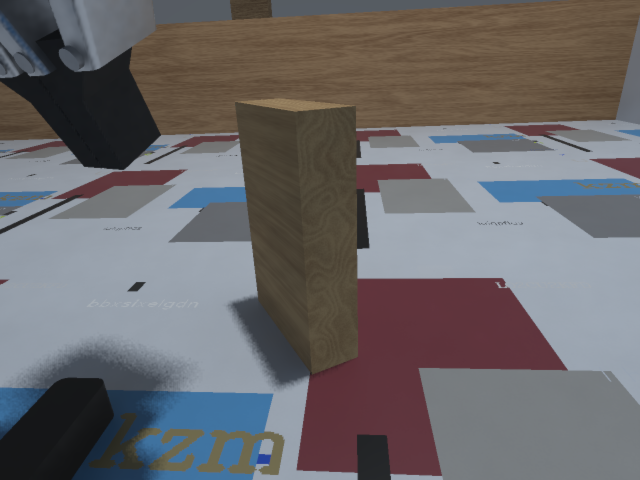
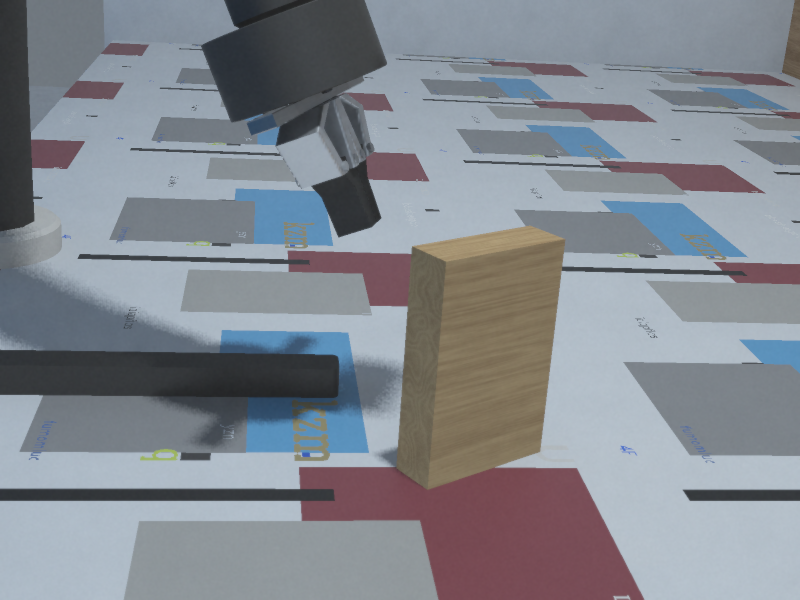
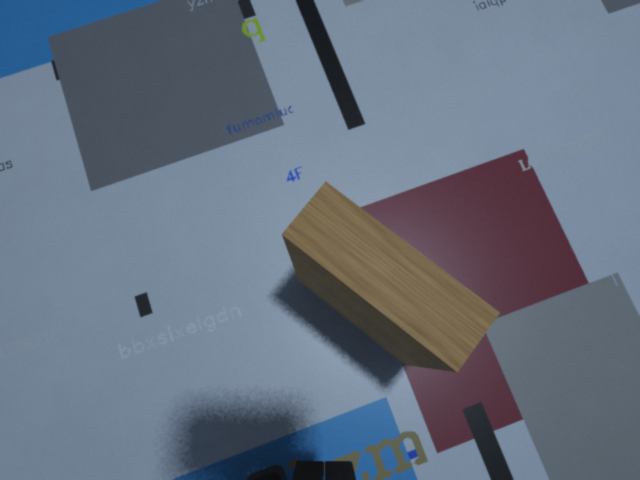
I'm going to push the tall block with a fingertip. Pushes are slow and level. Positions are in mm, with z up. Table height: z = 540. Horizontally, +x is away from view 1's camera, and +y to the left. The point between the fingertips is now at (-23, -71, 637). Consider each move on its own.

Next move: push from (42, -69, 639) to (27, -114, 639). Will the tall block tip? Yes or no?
Yes

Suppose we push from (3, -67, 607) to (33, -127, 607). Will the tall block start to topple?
Yes
